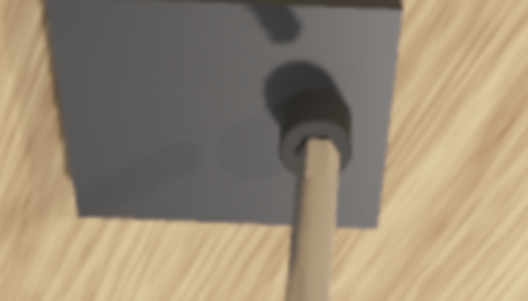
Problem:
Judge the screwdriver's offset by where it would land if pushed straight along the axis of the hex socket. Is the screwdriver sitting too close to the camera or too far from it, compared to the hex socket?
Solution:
Too close
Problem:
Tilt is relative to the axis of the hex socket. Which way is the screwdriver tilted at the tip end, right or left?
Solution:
Right
